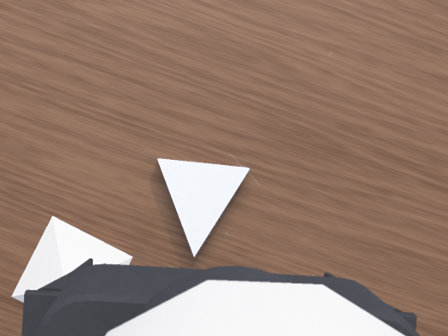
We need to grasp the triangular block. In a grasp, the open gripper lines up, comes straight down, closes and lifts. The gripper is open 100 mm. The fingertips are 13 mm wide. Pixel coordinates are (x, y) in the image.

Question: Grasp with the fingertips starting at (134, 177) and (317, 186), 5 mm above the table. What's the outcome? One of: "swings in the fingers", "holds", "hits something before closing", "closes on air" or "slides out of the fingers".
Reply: holds
